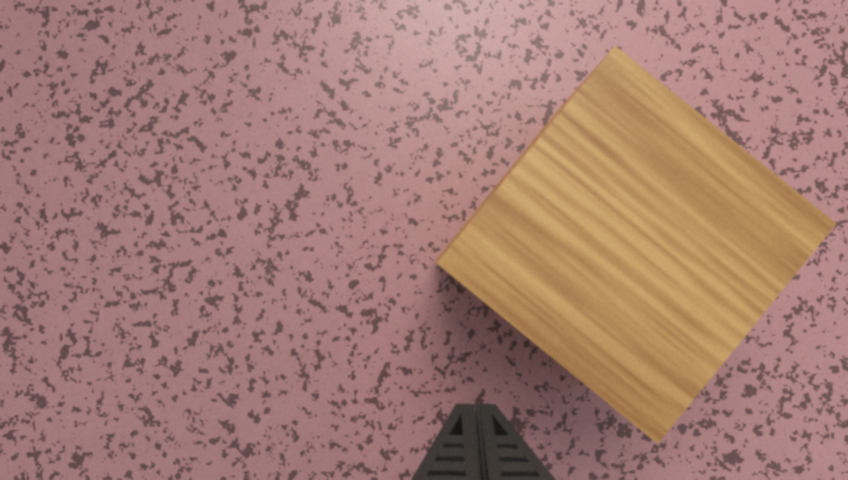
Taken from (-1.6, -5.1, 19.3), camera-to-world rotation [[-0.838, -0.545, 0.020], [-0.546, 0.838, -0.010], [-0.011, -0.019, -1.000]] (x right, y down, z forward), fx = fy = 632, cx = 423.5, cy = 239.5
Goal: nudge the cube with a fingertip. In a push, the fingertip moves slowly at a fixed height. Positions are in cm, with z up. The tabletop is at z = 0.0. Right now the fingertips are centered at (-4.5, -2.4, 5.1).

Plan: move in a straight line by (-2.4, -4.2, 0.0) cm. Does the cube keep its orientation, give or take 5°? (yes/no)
no
